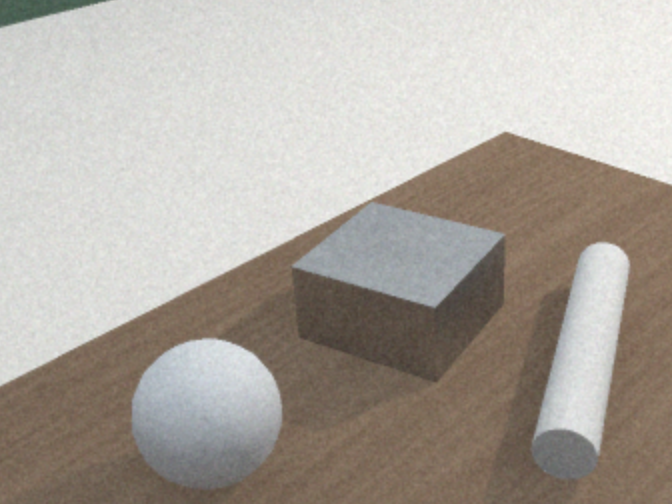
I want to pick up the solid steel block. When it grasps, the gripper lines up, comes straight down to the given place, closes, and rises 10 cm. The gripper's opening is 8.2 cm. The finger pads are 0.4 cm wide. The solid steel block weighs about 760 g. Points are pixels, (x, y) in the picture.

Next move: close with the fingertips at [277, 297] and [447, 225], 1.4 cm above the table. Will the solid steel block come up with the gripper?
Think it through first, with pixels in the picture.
Way in: clear.
The fingers overlap it by 1.7 cm from their tips.
They meet a corner or a slope.
That's too steep for friction to hold.
Answer: No
